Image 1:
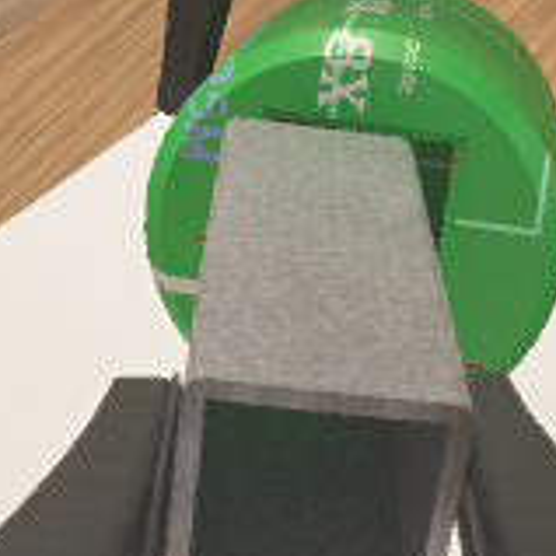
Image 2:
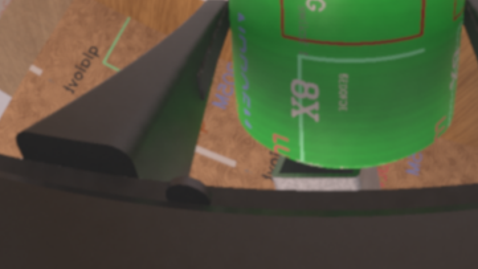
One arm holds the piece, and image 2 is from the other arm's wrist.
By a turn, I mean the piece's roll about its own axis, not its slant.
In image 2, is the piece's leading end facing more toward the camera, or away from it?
Toward
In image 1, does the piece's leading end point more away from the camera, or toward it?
Away
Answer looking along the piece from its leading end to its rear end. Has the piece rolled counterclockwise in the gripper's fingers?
Yes
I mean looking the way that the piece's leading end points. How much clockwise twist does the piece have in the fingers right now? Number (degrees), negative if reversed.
8
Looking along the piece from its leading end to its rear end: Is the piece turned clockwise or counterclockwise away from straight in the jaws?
Counterclockwise
